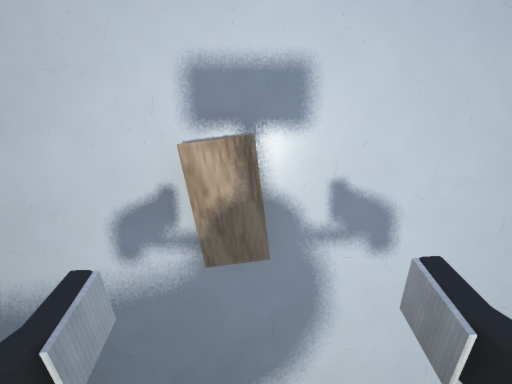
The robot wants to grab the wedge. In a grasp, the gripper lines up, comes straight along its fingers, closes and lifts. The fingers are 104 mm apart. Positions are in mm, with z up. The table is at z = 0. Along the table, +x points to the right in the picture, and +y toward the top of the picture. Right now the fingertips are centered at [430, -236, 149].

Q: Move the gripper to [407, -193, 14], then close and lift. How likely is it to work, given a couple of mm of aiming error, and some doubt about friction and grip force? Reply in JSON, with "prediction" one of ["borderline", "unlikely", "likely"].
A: {"prediction": "likely"}

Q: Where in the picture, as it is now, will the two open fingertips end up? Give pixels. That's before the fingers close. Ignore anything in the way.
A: [154, 146] and [293, 141]
